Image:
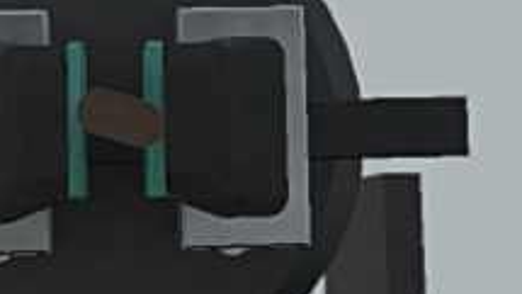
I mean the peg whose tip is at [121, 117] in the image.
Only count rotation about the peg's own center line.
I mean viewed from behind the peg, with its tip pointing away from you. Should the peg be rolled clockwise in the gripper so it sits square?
Yes
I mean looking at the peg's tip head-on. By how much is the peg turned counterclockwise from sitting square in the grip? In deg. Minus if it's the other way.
-19
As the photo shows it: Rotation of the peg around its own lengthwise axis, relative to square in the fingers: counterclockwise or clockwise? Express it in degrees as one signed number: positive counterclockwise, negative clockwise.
-19
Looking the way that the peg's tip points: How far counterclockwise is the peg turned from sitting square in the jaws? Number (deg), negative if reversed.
19
